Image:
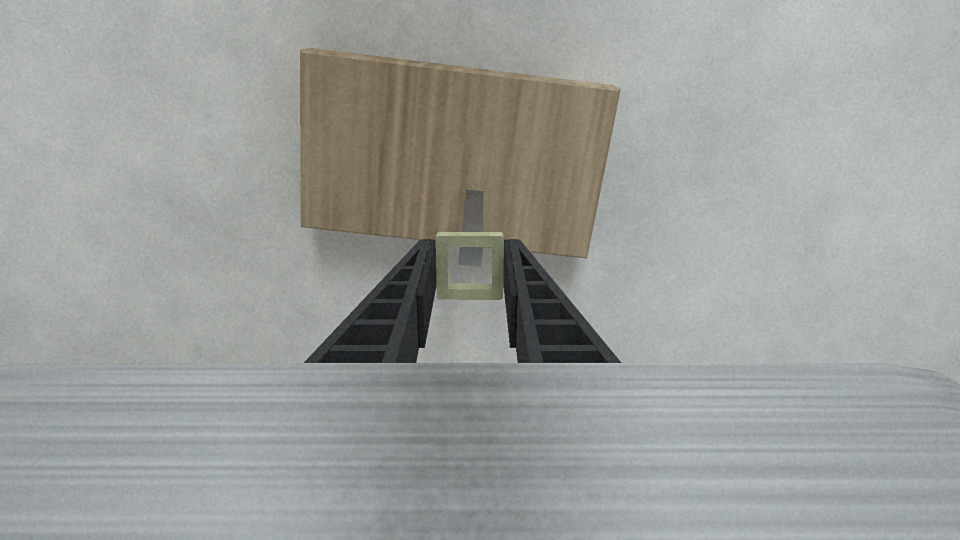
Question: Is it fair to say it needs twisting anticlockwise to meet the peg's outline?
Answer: No
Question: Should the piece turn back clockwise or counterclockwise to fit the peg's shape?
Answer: clockwise
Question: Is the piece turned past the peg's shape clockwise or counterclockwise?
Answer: counterclockwise
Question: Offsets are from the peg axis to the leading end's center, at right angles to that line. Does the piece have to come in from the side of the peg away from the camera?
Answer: No
